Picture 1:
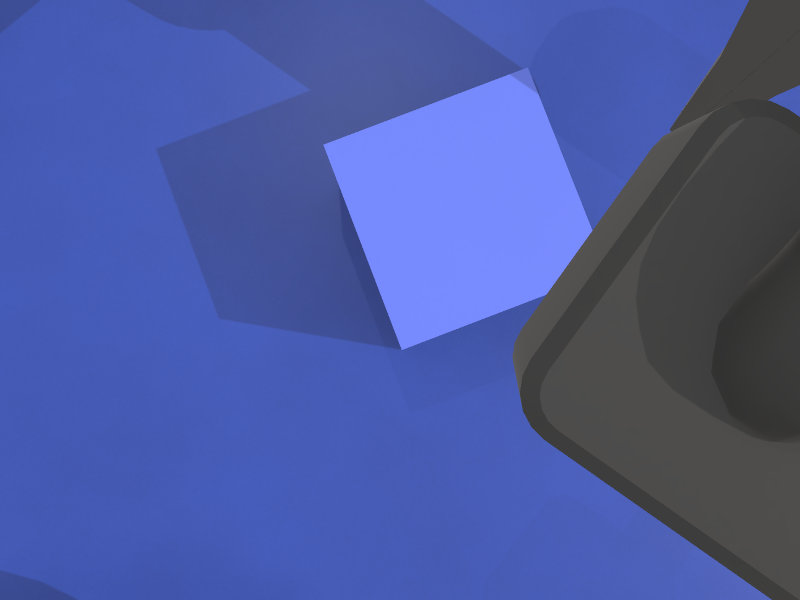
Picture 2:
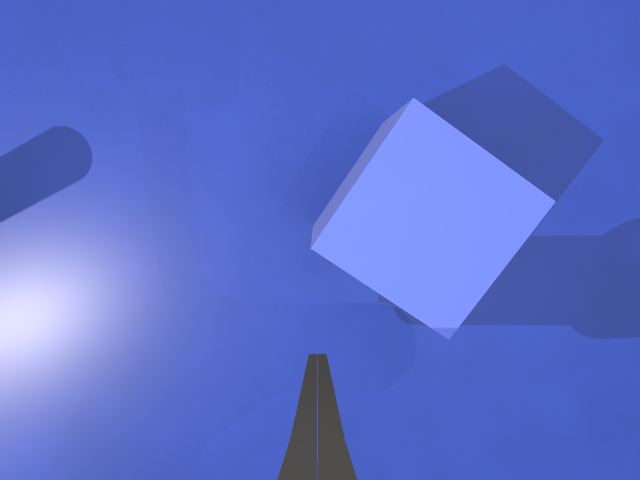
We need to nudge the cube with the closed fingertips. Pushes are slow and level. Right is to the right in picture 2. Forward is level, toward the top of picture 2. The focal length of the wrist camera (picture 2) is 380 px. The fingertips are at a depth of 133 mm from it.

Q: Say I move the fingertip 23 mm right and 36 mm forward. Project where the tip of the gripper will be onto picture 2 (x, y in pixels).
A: (385, 257)

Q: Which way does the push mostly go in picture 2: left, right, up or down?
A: up

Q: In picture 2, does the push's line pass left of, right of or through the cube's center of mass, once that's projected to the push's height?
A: Through it

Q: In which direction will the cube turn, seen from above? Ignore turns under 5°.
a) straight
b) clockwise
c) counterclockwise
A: a

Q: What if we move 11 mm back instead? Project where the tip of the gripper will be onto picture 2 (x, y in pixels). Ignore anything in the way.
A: (317, 385)
